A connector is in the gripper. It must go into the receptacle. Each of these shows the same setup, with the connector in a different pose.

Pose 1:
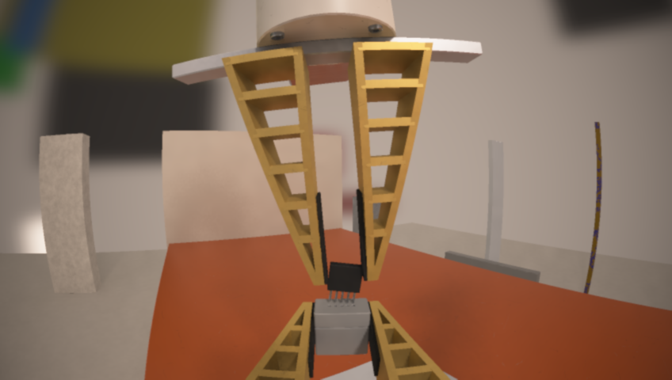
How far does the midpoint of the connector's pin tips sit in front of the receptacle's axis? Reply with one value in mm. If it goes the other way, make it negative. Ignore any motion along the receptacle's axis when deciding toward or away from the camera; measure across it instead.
-1.9

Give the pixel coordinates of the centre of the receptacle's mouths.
(341, 305)

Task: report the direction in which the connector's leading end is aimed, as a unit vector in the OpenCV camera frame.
[-0.12, 0.98, 0.15]

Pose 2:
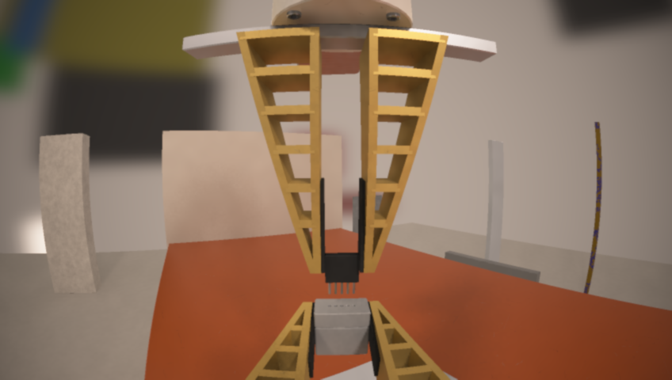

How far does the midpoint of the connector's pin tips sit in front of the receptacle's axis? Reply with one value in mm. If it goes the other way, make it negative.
0.0

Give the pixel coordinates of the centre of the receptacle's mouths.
(341, 305)

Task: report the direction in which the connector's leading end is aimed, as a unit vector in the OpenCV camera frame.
[0.00, 0.99, 0.14]

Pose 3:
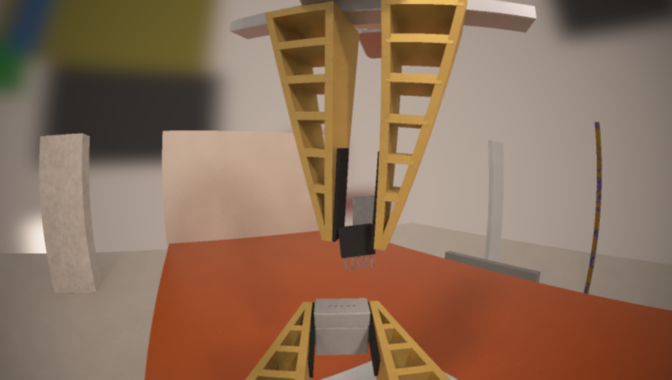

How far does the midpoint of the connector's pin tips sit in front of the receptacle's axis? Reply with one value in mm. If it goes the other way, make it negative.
-0.4

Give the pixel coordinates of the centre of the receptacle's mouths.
(341, 305)

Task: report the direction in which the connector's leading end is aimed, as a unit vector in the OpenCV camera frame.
[0.11, 0.99, 0.07]

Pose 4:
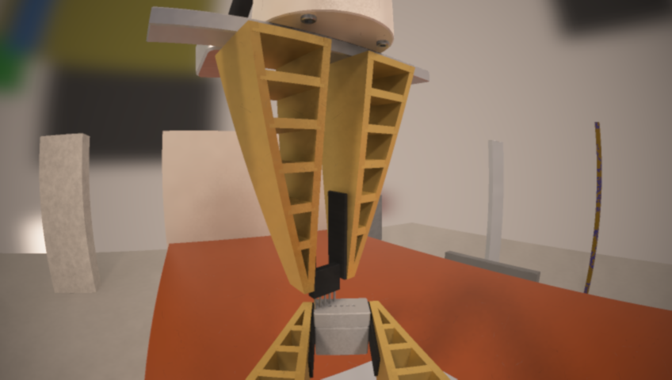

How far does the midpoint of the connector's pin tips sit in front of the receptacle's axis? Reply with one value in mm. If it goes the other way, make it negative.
+0.2

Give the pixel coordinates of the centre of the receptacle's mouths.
(341, 305)

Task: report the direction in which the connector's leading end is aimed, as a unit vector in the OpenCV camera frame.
[0.01, 0.99, 0.14]

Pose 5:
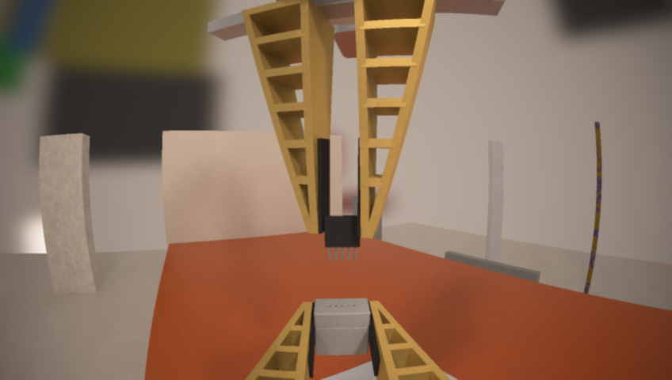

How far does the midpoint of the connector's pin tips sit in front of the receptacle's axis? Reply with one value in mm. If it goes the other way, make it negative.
0.0

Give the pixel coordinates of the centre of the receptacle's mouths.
(341, 305)

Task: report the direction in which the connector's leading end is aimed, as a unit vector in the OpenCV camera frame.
[0.00, 0.99, 0.14]

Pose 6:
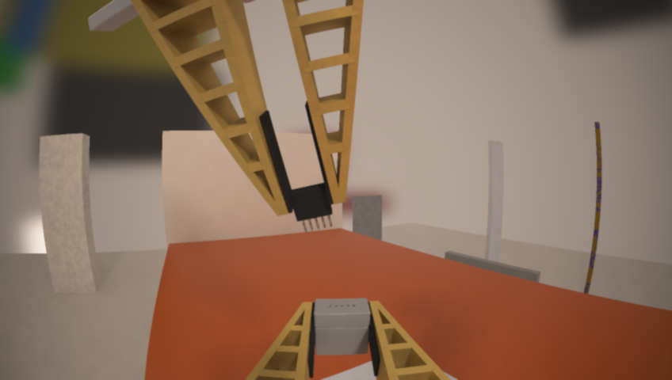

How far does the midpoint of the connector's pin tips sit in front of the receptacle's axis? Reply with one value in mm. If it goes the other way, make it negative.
-0.5

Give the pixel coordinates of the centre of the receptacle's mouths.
(341, 305)

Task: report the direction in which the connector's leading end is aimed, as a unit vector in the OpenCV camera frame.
[0.21, 0.88, 0.43]
